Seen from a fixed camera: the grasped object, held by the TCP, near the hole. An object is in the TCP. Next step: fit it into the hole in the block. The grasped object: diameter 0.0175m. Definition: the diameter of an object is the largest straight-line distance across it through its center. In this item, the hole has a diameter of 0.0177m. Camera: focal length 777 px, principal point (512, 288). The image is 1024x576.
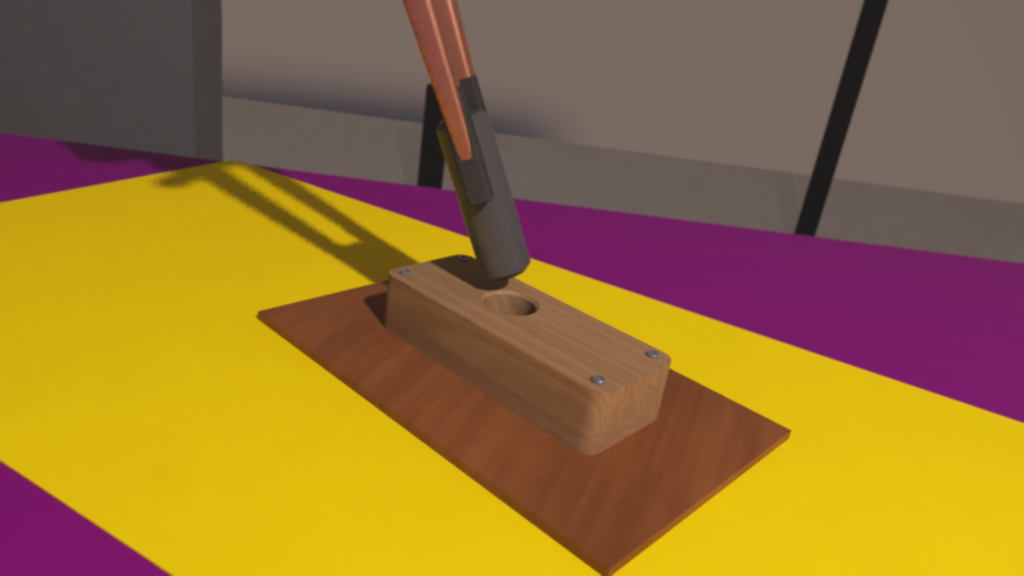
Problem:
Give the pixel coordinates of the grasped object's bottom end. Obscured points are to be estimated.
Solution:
(507, 272)
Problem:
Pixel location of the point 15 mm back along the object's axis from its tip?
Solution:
(495, 231)
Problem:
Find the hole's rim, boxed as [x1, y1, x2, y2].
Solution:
[484, 291, 536, 314]
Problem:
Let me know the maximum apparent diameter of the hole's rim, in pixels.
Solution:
53
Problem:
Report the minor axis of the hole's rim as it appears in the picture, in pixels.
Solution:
22
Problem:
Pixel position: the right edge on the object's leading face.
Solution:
(526, 268)
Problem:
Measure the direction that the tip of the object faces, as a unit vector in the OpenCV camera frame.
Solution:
[0.27, 0.90, 0.33]
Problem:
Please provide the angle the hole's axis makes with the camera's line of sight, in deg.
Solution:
66
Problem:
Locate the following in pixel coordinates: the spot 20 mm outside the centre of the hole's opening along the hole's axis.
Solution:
(518, 246)
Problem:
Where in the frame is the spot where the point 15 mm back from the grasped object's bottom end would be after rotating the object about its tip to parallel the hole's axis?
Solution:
(513, 231)
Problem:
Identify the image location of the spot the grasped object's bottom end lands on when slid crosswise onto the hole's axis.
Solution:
(513, 282)
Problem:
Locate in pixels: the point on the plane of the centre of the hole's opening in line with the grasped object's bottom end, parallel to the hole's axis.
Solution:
(504, 292)
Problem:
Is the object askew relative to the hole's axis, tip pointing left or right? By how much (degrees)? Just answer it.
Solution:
24° right
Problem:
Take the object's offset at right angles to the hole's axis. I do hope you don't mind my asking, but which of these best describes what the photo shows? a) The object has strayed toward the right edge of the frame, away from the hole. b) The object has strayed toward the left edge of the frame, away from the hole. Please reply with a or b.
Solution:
b
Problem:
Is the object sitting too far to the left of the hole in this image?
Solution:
Yes
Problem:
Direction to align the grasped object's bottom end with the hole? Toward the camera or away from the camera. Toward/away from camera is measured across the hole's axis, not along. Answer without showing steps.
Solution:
toward
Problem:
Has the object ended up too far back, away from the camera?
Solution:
Yes
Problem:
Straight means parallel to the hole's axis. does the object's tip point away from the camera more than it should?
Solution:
no
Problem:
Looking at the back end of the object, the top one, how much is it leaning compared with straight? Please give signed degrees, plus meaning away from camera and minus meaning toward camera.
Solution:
+2°
